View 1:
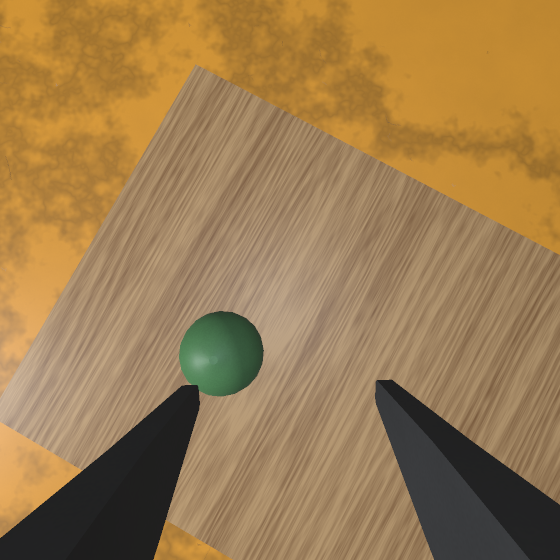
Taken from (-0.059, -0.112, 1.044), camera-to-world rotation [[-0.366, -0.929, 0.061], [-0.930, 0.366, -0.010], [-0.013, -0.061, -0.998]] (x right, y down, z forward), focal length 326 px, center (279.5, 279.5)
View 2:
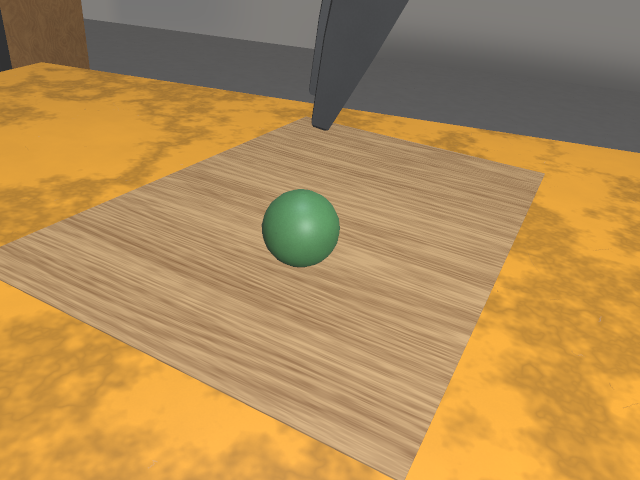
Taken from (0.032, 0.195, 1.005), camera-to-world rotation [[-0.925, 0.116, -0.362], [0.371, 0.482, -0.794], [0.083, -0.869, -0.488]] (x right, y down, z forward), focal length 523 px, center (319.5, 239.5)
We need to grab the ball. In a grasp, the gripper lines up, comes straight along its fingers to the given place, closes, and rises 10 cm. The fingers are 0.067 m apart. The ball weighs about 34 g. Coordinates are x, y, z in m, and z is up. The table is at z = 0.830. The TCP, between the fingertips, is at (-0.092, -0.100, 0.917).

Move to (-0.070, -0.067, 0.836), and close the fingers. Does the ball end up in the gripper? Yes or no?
Yes

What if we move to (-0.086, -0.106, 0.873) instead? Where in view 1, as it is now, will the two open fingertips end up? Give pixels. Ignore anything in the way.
(229, 354) and (358, 350)

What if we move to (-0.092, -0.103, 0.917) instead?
(208, 391) and (384, 386)
